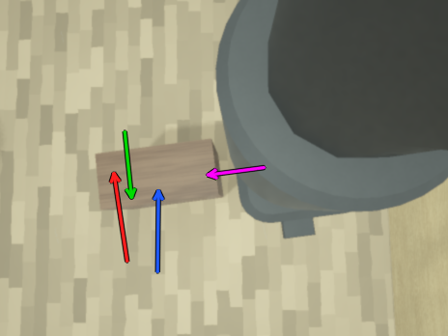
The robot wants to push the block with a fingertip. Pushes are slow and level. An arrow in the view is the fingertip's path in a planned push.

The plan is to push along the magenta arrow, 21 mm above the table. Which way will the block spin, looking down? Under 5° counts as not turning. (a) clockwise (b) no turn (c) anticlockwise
b

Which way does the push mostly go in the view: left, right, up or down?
left
